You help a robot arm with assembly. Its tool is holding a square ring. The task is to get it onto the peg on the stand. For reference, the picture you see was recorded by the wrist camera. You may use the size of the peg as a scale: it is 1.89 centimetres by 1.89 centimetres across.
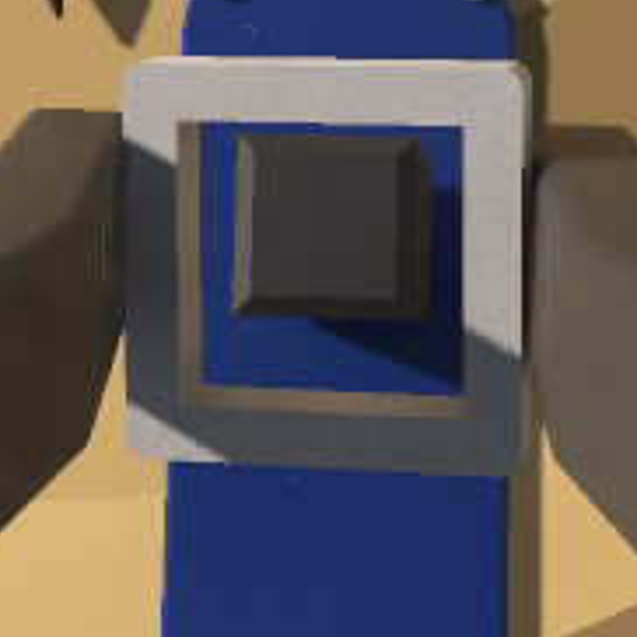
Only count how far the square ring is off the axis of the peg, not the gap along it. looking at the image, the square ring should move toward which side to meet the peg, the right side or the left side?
the left side
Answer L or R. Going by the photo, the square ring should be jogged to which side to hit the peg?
L
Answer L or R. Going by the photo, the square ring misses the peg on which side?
R
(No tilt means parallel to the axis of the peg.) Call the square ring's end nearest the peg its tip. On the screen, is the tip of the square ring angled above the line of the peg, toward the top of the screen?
Yes
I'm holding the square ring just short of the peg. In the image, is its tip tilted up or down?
Up
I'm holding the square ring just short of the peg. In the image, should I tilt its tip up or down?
Down
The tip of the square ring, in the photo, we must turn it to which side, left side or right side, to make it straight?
left
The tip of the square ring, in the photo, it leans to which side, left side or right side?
right
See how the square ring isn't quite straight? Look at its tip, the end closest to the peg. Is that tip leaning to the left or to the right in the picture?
Right
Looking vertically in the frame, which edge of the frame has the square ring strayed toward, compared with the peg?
The bottom edge
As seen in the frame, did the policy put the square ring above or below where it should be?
Below
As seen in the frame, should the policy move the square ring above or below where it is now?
Above
